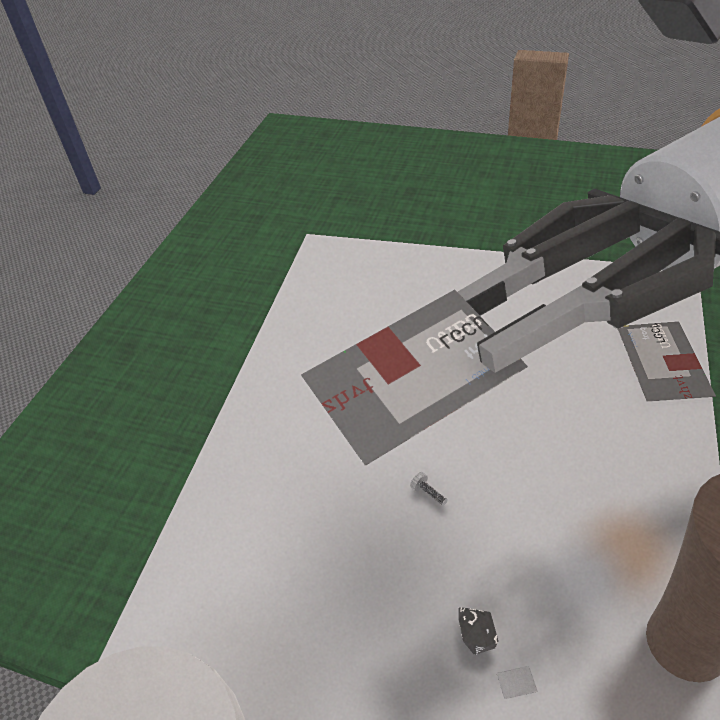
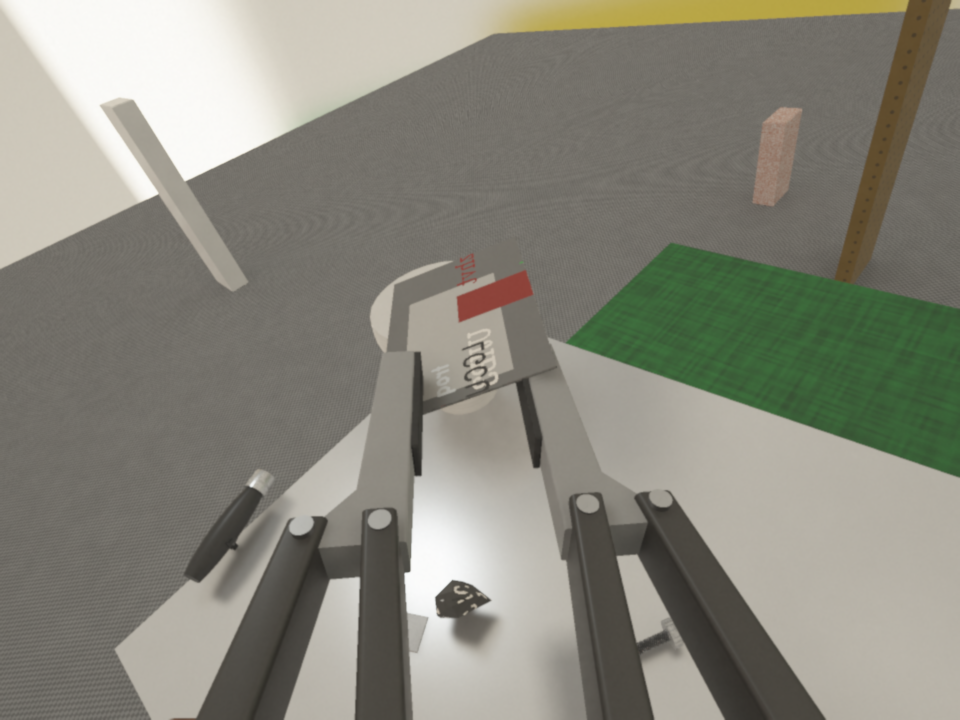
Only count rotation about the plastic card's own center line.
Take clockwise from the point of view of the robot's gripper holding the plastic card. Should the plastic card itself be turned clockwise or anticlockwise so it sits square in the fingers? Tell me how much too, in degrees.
clockwise, 21°
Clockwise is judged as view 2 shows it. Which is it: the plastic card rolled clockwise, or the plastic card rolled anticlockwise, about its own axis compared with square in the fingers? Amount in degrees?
anticlockwise, 21°
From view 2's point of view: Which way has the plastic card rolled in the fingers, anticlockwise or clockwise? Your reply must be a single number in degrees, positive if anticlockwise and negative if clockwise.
21
